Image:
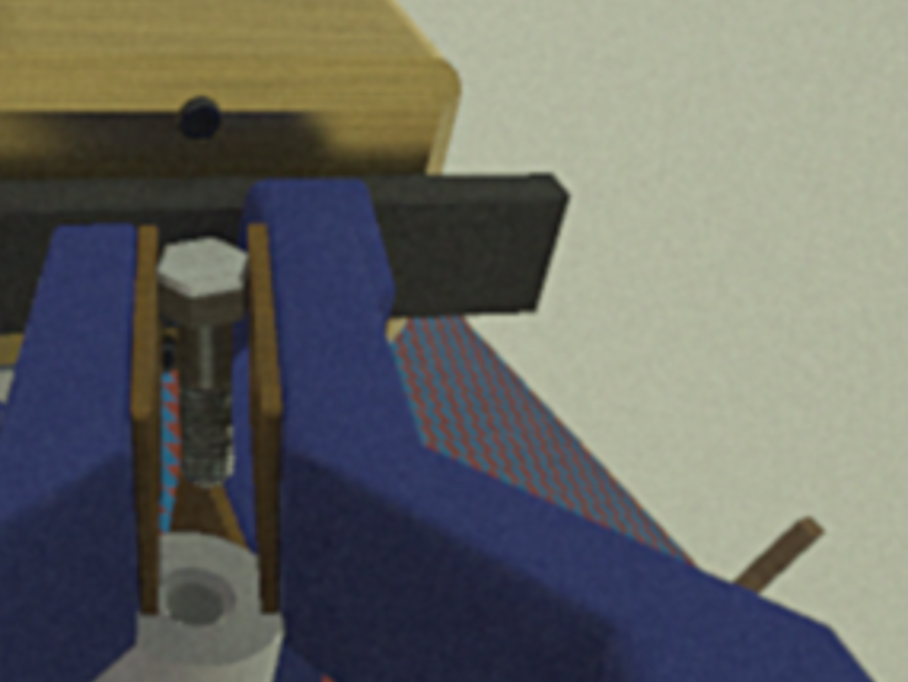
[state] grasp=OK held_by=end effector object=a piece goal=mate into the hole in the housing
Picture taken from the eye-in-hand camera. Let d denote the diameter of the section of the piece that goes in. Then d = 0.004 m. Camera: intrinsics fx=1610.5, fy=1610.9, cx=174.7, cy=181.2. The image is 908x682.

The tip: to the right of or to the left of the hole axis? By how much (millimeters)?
1 mm left
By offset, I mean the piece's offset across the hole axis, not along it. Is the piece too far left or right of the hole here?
left
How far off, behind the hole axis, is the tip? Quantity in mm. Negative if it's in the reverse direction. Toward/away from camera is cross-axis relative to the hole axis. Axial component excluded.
6
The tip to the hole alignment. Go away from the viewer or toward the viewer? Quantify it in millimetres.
6 mm toward
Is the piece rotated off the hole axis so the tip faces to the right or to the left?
Right
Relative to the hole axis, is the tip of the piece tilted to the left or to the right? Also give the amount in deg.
9 deg right
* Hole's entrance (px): (196, 596)
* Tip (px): (206, 469)
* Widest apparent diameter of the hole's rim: 60 px
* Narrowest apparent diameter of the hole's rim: 43 px
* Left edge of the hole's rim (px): (166, 590)
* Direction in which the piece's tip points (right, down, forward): [0.02, 0.87, 0.49]
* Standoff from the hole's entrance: 7 mm
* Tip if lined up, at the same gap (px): (208, 526)
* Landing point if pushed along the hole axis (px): (194, 537)
